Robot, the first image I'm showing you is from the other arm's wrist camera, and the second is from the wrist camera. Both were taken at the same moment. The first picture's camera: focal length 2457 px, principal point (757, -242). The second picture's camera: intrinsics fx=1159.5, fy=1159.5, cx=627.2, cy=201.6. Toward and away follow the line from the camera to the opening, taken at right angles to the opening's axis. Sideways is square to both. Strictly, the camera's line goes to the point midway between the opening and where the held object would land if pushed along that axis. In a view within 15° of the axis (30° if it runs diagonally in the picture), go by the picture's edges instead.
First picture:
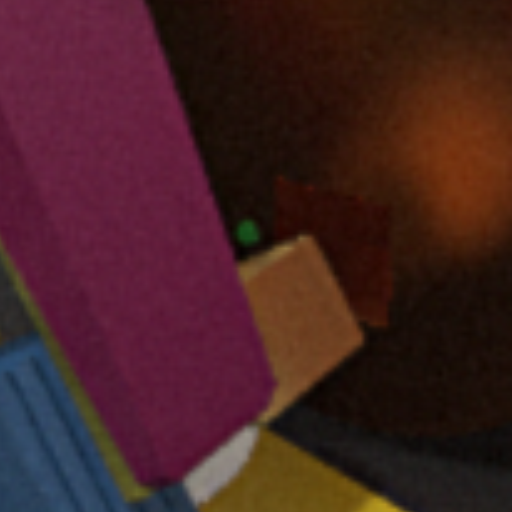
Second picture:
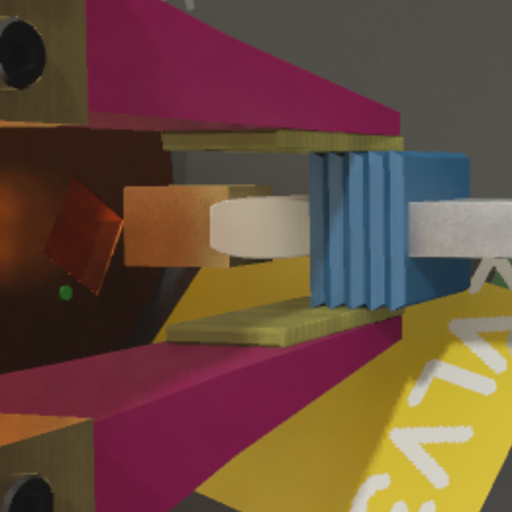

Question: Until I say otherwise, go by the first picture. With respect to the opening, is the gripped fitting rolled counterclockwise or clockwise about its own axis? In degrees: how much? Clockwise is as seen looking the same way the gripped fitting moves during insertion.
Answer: Counterclockwise, 33°
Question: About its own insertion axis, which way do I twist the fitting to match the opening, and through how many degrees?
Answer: Clockwise, through 33 degrees.
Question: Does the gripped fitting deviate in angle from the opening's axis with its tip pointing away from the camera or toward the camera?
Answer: Toward
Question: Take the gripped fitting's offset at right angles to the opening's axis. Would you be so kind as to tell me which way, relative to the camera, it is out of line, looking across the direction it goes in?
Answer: Toward the camera
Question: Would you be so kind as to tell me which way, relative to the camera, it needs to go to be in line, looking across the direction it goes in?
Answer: Away from the camera
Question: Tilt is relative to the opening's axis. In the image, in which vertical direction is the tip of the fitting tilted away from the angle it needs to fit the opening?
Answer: Down
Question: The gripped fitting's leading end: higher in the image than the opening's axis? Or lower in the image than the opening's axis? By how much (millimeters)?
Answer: Lower, 1.5 mm
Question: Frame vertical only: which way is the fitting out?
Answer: Toward the bottom
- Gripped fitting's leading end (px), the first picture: (297, 302)
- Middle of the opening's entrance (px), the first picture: (330, 252)
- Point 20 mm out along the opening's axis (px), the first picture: (219, 347)
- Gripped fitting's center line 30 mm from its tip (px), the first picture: (95, 458)
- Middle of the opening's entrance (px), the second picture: (85, 235)
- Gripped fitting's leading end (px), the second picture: (147, 224)
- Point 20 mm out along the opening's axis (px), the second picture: (210, 231)
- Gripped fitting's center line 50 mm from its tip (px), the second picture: (475, 226)
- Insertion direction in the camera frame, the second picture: [-0.98, 0.04, 0.21]
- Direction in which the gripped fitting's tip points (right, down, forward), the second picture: [-0.97, 0.00, 0.24]
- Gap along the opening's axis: 9.3 mm
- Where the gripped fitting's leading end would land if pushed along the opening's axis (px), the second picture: (91, 226)
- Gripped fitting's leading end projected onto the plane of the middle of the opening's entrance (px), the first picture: (346, 260)
